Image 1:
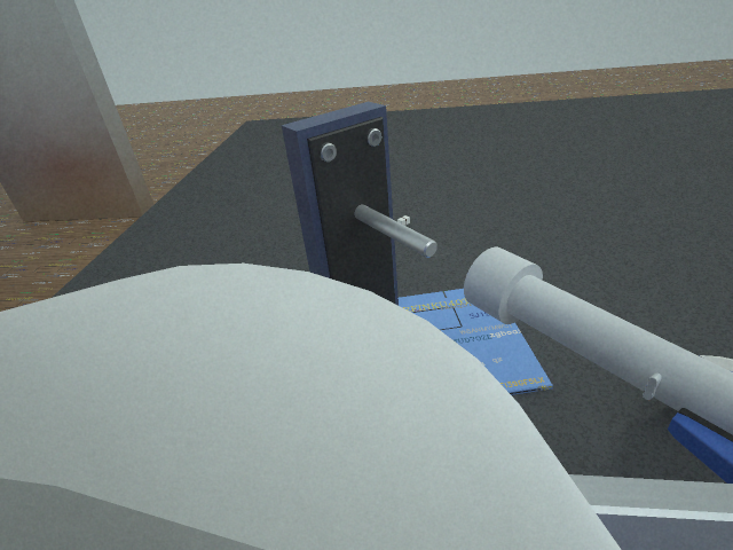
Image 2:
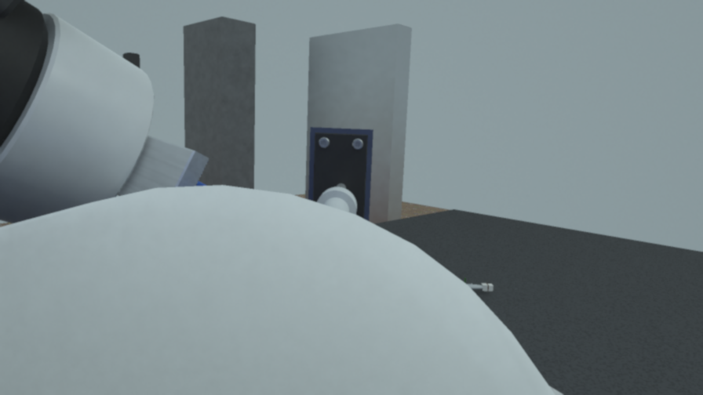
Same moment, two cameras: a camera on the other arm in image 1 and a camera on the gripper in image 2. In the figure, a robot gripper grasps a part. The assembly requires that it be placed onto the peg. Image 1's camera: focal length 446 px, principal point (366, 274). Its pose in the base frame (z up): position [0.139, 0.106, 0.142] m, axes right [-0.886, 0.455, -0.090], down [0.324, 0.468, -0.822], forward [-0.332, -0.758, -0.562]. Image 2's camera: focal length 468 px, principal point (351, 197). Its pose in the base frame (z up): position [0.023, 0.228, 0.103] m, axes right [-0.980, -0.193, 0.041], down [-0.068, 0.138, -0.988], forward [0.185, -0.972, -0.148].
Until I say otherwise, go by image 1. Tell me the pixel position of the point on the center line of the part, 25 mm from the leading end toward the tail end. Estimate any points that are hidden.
(564, 318)

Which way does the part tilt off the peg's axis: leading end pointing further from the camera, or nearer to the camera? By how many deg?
0.0°

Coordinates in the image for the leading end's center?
(484, 275)

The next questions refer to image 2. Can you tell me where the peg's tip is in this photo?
(336, 198)

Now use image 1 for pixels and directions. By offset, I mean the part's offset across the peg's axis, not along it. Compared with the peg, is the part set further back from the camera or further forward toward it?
Further back

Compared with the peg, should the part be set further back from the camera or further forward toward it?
Further forward

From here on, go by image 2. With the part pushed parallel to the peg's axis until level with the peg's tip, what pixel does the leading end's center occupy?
(340, 199)

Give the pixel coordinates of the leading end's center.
(337, 206)

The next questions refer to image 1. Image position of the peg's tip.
(431, 249)

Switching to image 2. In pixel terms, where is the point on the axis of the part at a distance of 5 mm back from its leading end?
(336, 208)

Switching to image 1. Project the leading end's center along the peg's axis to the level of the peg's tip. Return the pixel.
(435, 249)

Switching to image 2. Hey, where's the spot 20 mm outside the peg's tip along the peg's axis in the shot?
(333, 204)

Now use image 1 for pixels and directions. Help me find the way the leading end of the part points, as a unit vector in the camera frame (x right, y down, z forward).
[-0.59, -0.41, 0.70]
